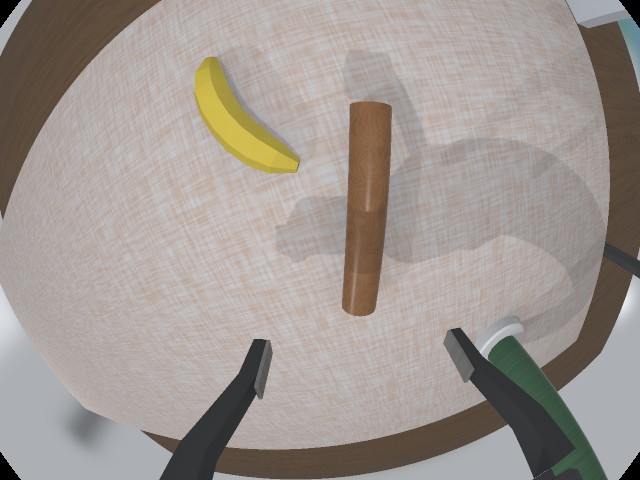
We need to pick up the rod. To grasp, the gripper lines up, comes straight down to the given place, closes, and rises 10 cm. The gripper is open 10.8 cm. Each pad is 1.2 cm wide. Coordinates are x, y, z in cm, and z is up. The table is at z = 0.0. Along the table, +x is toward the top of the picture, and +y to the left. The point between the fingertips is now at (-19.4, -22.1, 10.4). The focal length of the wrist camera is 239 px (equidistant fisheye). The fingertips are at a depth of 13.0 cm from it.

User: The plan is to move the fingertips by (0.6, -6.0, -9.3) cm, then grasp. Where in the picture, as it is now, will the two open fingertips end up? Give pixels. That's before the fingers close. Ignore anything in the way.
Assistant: (355, 269) and (458, 264)

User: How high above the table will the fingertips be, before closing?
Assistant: 1.1 cm

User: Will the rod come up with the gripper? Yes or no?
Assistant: No

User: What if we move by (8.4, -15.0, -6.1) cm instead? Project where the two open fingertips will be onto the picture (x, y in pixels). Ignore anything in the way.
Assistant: (474, 195) and (550, 202)

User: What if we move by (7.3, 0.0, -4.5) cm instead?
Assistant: (275, 208) and (438, 207)
